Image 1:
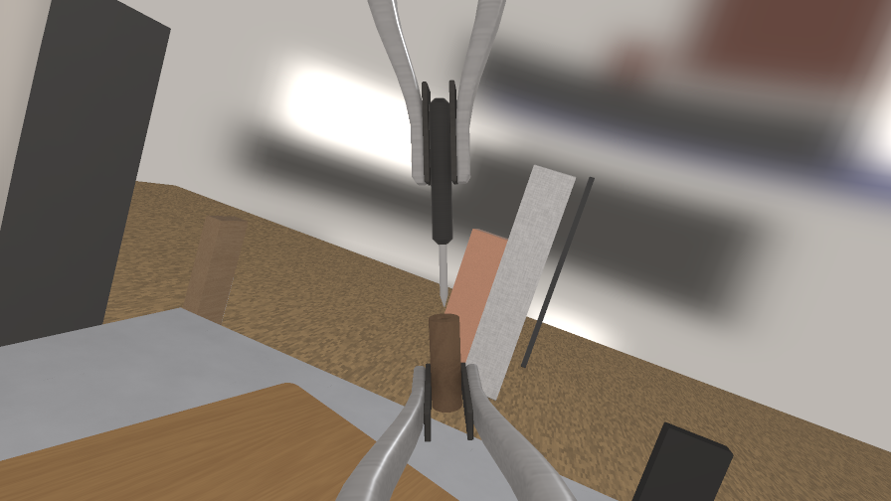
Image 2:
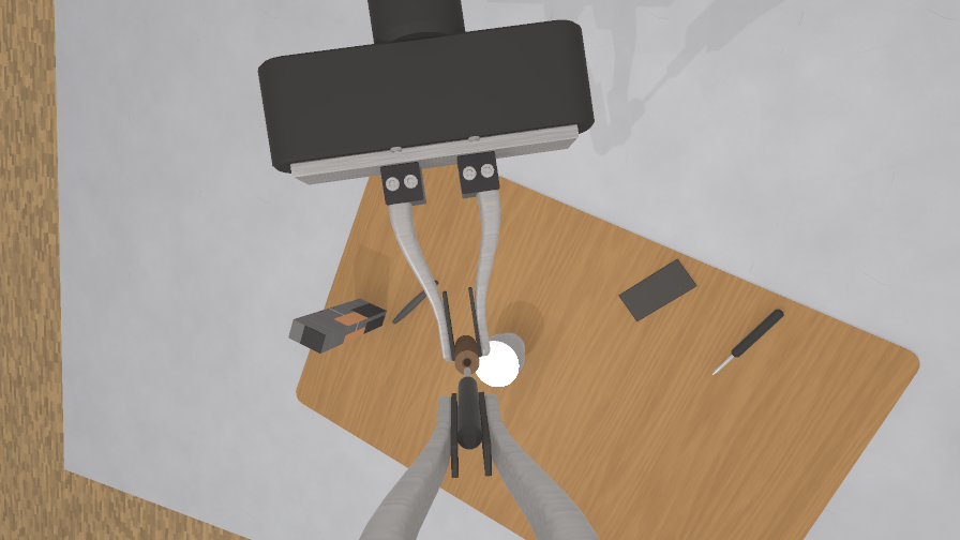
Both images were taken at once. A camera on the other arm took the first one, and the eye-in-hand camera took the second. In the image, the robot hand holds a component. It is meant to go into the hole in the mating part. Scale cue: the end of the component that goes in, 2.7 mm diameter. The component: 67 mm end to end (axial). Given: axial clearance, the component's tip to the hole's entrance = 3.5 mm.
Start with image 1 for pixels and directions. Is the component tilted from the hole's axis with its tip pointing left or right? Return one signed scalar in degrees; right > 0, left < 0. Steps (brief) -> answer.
Tip at (444, 306)
50 mm back along its center line: (440, 154)
If it were straight, that would be at (438, 154)
The difference has a component of 2.0 px right
At about 3.12 px/mm, that's 2.0 / 3.12 = 0.6 mm
Its tail end leans asin(0.6 / 50) = 1° that way, so its tip points left
Final answer: -1

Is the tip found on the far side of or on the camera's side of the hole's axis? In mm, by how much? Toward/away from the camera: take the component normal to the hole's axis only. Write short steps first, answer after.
Image 1: tip at (444, 306), hole at (443, 317)
Image 2: tip at (467, 367), hole at (467, 362)
Let g be the gap along the axis, d the offset away from image 1's camera, and s the offset to the right in image 1
s ≈ 0.2 mm
In image 1 it looks 3.7 mm out along the axis: 0.96 g + 0.28 d = 3.7
In image 2 it looks 2.0 mm out along the axis: 0.26 g + 0.96 d + 0.05 s = 2.0
Solving: g = 3.5 mm, d = 1.1 mm
Final answer: far side, 1.1 mm

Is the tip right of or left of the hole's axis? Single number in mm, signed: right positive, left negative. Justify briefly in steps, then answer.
Tip at (444, 306), hole at (443, 317)
Gap along the axis ≈ 3.5 mm
Pushed straight in, it lands at (444, 316)
Its miss has a component of 0.7 px right
Scale that way ≈ 2.99 px/mm
Offset = 0.7 / 2.99 = 0.2 mm
Final answer: +0.2
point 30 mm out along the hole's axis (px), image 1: (440, 228)
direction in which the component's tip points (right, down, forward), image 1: [0.02, 0.99, 0.12]
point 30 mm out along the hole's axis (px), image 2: (469, 385)
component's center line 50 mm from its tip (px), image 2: (468, 415)
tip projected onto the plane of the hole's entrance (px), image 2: (467, 365)
